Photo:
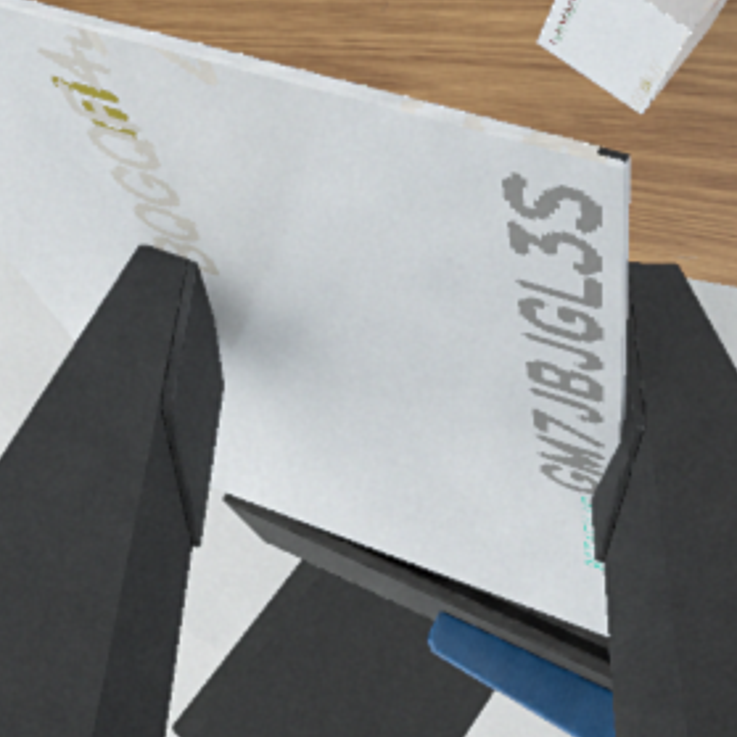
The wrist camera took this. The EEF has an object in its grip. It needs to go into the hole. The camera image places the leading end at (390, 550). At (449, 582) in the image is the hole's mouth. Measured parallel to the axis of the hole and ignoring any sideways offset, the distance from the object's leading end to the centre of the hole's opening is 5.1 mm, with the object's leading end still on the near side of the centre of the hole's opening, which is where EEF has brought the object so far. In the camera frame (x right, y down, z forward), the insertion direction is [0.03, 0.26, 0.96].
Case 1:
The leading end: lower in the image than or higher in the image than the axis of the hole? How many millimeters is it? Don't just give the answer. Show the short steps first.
Leading end at (390, 550), hole at (449, 582)
Gap along the axis ≈ 5.1 mm
Pushed straight in, it lands at (392, 556)
Its miss has a component of 26.5 px toward the top of the picture
Scale that way ≈ 8.58 px/mm
Offset = 26.5 / 8.58 = 3.1 mm
=> 3.1 mm higher
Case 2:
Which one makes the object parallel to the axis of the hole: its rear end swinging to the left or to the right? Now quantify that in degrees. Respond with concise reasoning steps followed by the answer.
Leading end at (390, 550)
50 mm back along its center line: (291, 347)
If it were straight, that would be at (364, 465)
The difference has a component of 76.6 px to the left
At about 13.0 px/mm, that's 76.6 / 13.0 = 5.9 mm
Its rear end leans asin(5.9 / 50) = 7° that way, so its leading end points to the right
=> 7 degrees right
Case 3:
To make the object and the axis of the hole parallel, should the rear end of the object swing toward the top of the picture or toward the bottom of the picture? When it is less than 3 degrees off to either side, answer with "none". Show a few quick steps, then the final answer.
Leading end at (390, 550)
50 mm back along its center line: (291, 347)
If it were straight, that would be at (364, 465)
The difference has a component of 122.3 px toward the top of the picture
At about 12.64 px/mm, that's 122.3 / 12.64 = 9.7 mm
Its rear end leans asin(9.7 / 50) = 11° that way, so its leading end points toward the bottom of the picture
=> down
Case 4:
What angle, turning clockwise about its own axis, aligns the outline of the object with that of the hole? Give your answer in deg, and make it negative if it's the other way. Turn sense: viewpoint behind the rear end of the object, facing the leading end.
+2
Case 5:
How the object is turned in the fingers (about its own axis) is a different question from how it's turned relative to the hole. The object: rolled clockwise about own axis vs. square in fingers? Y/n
yes
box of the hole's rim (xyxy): [245, 485, 662, 684]
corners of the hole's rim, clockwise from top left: (250, 485), (662, 673), (657, 684), (245, 496)
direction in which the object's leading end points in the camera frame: [0.14, 0.44, 0.88]
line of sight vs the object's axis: 21 degrees
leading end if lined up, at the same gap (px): (449, 578)
